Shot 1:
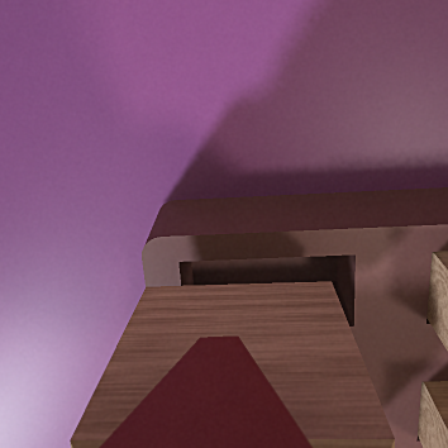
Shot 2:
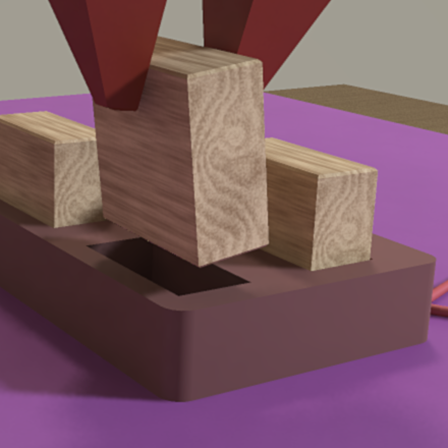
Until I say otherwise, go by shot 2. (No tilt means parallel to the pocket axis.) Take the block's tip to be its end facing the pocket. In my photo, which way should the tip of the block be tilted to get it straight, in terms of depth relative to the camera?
Toward the camera
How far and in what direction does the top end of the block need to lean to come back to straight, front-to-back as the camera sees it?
5° away from the camera
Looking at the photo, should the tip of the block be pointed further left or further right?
It should be pointed further left.
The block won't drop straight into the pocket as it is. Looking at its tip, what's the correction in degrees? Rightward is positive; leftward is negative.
-6°
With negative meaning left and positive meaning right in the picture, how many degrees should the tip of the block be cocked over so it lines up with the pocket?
-6°
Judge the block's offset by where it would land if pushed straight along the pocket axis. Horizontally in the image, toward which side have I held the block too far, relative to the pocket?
The right.
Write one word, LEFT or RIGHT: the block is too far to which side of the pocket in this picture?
RIGHT
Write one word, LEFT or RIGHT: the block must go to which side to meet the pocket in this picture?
LEFT
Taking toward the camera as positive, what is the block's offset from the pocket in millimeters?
6 mm
